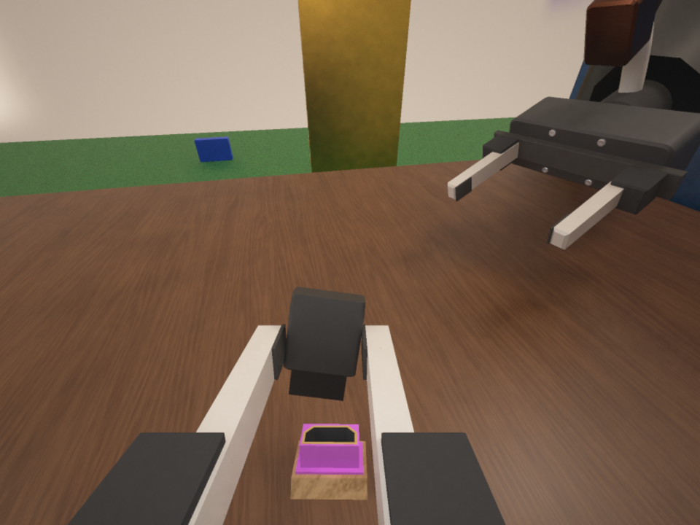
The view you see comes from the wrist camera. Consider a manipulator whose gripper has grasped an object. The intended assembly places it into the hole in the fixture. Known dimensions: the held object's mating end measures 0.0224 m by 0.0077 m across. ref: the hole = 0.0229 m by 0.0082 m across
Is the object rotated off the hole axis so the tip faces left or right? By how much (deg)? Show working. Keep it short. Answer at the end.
Tip at (316, 392)
30 mm back along its center line: (325, 325)
If it were straight, that would be at (314, 328)
The difference has a component of 11.2 px right
At about 2.54 px/mm, that's 11.2 / 2.54 = 4.4 mm
Its back end leans asin(4.4 / 30) = 8° that way, so its tip points left
So: Left, 8°
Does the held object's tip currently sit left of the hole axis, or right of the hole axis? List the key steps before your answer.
Tip at (316, 392), hole at (330, 434)
Gap along the axis ≈ 27.9 mm
Pushed straight in, it lands at (318, 444)
Its miss has a component of 11.7 px left
Scale that way ≈ 2.21 px/mm
Offset = 11.7 / 2.21 = 5.3 mm
So: Left
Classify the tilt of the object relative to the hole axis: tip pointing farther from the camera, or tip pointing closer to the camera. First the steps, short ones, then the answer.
Tip at (316, 392)
30 mm back along its center line: (325, 325)
If it were straight, that would be at (314, 328)
The difference has a component of 3.3 px farther from the camera
At about 1.22 px/mm, that's 3.3 / 1.22 = 2.7 mm
Its back end leans asin(2.7 / 30) = 5° that way, so its tip points closer to the camera
So: Closer
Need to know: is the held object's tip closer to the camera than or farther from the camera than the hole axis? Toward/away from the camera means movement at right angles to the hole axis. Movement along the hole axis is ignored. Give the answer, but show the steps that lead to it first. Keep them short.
Tip at (316, 392), hole at (330, 434)
Gap along the axis ≈ 27.9 mm
Pushed straight in, it lands at (318, 444)
Its miss has a component of 9.3 px closer to the camera
Scale that way ≈ 1.87 px/mm
Offset = 9.3 / 1.87 = 5.0 mm
So: Closer
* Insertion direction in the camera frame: [0.00, 0.96, 0.28]
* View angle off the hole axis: 44°
